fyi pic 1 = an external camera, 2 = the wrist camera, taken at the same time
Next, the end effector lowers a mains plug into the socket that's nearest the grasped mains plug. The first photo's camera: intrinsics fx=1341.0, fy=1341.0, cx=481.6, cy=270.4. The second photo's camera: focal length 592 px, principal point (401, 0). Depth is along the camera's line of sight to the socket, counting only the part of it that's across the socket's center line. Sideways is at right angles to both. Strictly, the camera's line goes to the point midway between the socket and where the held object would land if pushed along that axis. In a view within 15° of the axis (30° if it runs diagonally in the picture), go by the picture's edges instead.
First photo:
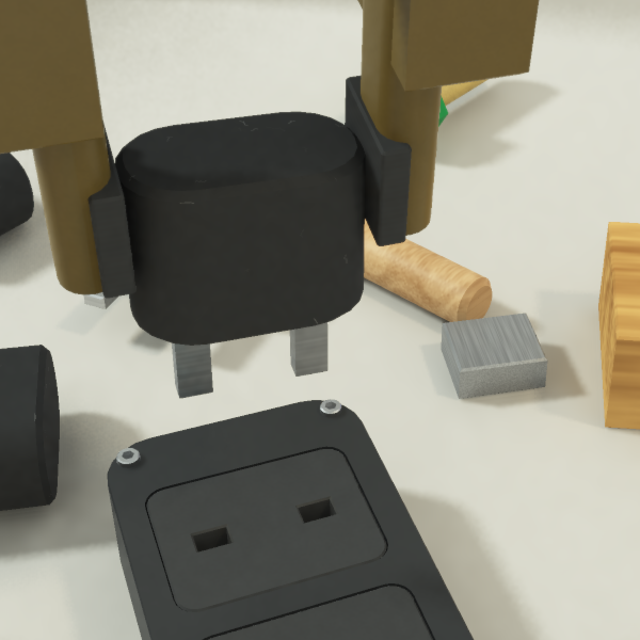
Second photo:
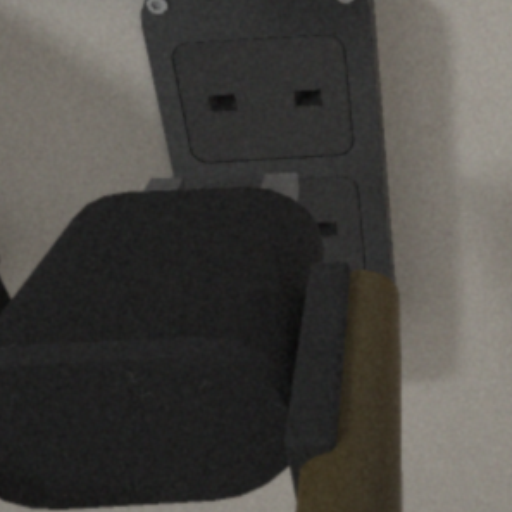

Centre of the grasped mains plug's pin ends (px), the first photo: (252, 380)
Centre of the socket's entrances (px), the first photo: (265, 523)
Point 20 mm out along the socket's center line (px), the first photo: (260, 452)
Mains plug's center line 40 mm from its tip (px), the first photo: (244, 198)
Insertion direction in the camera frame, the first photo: [-0.04, 0.81, 0.59]
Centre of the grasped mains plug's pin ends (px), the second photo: (226, 182)
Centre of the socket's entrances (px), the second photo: (265, 101)
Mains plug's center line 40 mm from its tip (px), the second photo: (152, 362)
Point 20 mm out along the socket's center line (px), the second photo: (247, 144)
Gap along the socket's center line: 36.9 mm
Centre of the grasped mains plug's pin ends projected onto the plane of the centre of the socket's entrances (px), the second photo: (264, 93)
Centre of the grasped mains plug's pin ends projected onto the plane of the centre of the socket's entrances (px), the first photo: (262, 516)
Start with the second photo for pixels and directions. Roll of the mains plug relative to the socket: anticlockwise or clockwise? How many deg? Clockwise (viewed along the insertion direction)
Clockwise, 2°
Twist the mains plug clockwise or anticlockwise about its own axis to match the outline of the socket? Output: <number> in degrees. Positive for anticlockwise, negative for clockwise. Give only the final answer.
+2
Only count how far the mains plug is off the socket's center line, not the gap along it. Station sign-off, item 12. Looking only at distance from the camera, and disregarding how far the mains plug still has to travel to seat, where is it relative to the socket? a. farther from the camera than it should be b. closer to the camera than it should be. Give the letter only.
b
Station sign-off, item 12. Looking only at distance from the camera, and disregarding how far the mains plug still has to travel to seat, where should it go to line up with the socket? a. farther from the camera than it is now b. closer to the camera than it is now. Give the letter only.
a
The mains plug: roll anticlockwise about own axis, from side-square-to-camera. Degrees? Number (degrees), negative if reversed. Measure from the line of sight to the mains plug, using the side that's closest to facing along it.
+25
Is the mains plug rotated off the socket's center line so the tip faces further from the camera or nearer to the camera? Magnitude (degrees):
Further, 2°
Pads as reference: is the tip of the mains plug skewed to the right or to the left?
Left
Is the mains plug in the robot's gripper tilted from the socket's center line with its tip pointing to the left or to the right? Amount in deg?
Left, 1°
